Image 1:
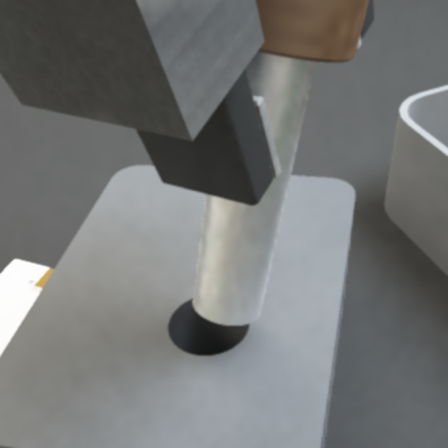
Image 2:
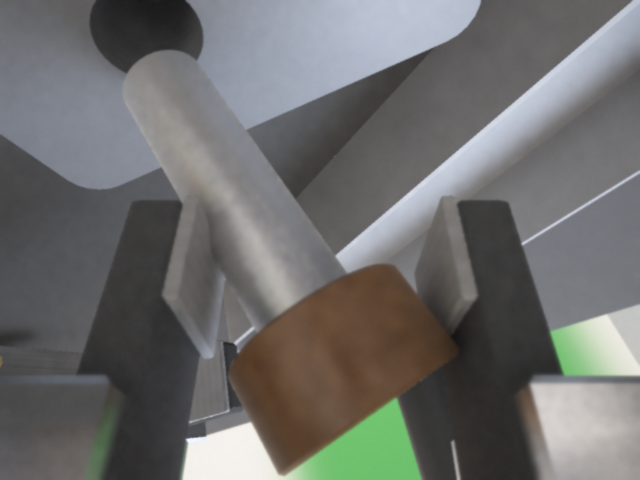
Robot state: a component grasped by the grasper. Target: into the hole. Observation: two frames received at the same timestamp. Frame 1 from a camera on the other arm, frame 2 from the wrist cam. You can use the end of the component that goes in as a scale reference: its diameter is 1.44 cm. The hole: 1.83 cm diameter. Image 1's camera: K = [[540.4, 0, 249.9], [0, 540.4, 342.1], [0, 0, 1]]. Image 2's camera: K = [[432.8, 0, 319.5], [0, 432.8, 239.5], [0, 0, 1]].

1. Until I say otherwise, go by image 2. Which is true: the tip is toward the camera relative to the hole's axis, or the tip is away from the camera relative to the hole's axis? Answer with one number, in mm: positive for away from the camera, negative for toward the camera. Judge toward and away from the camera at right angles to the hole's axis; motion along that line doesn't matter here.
+4.8
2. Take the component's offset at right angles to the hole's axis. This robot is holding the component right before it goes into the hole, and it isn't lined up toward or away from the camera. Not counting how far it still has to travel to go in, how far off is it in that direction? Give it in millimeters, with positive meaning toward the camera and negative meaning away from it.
-4.8 mm
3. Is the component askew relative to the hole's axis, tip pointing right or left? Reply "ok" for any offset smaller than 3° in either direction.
left
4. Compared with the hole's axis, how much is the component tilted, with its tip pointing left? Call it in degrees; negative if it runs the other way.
+18.9
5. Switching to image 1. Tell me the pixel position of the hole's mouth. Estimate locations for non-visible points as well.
(208, 323)
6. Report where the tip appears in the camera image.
(227, 305)
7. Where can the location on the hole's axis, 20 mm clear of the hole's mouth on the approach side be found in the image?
(196, 255)
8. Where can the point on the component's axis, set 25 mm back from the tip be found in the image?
(246, 191)
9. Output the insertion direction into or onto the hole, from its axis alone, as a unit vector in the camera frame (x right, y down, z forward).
[0.06, 0.64, 0.77]
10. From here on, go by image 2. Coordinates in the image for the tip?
(165, 87)
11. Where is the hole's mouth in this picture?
(149, 35)
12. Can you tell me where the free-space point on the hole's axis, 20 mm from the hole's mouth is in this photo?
(154, 114)
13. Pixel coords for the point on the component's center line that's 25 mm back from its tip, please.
(231, 190)
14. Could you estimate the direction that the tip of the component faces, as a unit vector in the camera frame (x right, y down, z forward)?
[-0.53, -0.76, 0.37]
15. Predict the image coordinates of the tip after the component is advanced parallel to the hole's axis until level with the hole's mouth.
(162, 60)
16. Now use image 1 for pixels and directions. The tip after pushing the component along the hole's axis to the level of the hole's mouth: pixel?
(230, 329)
